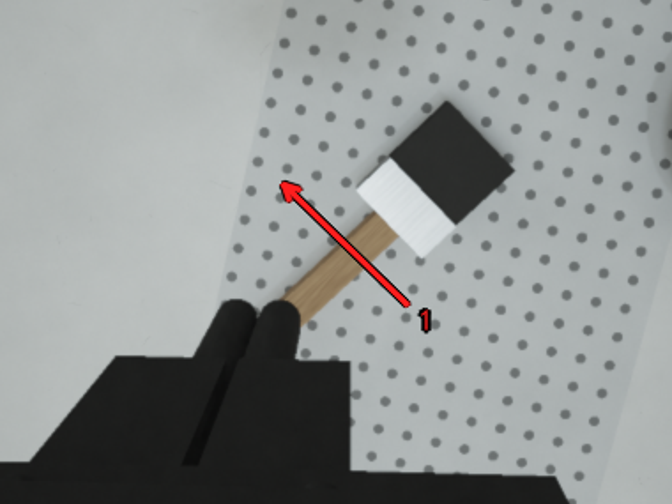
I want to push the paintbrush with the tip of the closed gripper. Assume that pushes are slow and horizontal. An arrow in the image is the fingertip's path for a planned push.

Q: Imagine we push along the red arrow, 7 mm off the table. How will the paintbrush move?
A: It slides, and turns clockwise by about 45° (seen from above).
